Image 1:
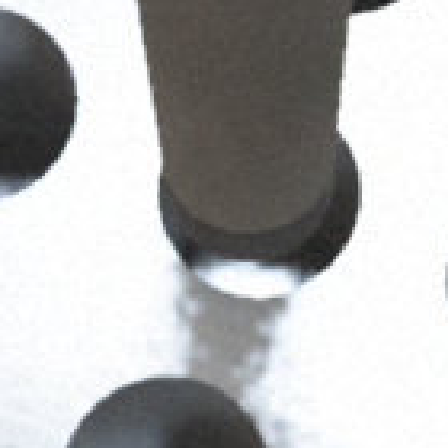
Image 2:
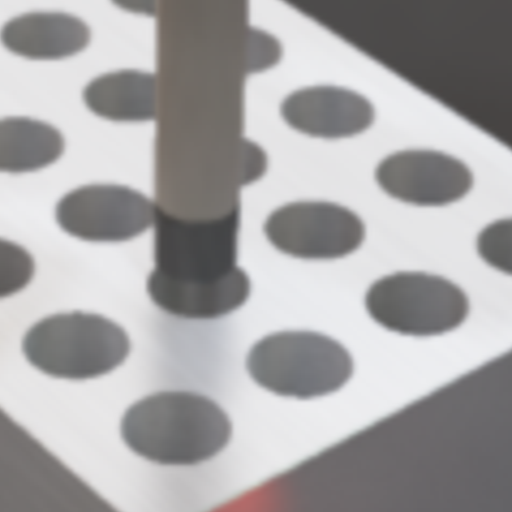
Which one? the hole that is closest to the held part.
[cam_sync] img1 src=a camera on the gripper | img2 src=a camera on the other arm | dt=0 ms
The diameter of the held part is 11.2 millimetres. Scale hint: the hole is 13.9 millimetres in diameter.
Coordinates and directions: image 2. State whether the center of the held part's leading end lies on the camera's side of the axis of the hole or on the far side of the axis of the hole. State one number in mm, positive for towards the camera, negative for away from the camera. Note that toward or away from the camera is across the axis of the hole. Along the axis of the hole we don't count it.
0
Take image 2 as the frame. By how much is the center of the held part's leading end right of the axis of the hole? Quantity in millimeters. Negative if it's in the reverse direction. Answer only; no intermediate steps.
-1
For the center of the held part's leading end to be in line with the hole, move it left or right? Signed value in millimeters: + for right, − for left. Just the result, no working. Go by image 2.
1
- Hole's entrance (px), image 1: (259, 192)
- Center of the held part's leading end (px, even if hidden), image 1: (248, 181)
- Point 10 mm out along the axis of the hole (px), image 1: (259, 159)
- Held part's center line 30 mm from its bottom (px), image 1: (245, 66)
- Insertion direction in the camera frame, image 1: [0.01, 0.33, 0.95]
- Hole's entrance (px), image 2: (199, 285)
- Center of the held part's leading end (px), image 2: (195, 262)
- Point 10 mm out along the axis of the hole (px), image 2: (201, 223)
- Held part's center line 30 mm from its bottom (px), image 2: (201, 63)
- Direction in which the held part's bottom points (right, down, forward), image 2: [-0.03, 0.72, 0.70]
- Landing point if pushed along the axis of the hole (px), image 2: (194, 283)
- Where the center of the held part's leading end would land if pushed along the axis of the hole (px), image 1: (248, 191)
